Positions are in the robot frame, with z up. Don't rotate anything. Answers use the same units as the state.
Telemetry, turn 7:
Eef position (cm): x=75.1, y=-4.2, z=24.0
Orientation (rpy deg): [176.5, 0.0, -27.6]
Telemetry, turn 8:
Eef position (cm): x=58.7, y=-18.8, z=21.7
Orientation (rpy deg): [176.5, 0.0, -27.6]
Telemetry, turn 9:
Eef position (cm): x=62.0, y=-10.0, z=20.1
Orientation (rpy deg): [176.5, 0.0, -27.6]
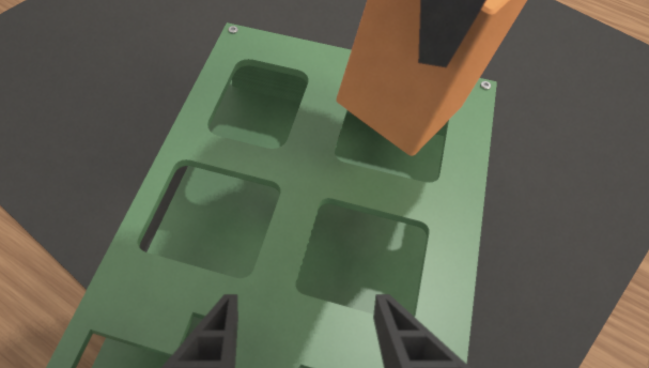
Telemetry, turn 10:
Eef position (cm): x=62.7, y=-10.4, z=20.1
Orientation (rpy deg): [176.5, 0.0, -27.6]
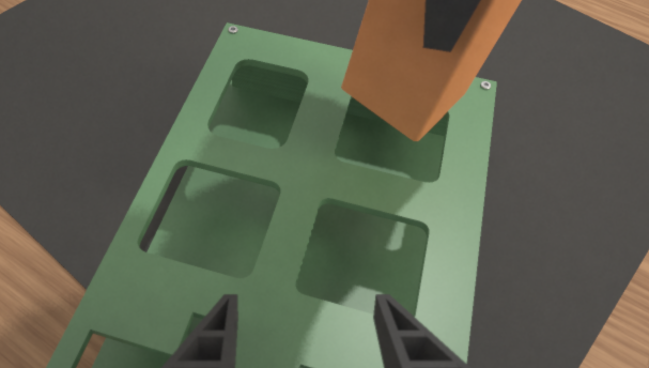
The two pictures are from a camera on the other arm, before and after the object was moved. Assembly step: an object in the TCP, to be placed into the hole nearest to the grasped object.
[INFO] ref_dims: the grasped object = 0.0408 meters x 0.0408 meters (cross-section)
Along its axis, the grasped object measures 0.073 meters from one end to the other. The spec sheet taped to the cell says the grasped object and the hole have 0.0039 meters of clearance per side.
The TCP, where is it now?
x=62.7, y=-10.4, z=20.1
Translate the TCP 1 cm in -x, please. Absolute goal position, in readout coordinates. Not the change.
x=61.7, y=-10.4, z=20.1
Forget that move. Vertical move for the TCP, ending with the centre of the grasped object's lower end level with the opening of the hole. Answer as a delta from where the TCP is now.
x=0.0, y=0.0, z=-2.5
